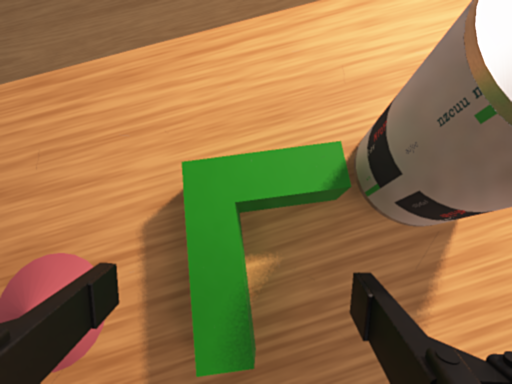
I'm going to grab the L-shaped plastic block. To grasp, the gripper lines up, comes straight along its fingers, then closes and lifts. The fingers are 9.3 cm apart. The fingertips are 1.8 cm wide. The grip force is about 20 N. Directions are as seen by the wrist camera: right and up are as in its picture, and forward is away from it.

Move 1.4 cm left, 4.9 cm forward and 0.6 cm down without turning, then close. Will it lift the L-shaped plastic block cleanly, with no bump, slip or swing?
Yes

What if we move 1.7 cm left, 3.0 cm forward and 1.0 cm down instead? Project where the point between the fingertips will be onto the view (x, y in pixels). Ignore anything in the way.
(205, 287)

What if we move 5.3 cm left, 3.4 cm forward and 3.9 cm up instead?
(135, 190)

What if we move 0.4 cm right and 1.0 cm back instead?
(243, 297)

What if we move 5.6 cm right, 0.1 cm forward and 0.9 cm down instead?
(372, 309)

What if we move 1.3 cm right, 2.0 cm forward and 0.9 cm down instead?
(264, 293)

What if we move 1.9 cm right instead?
(280, 288)

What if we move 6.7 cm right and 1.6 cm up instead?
(400, 247)
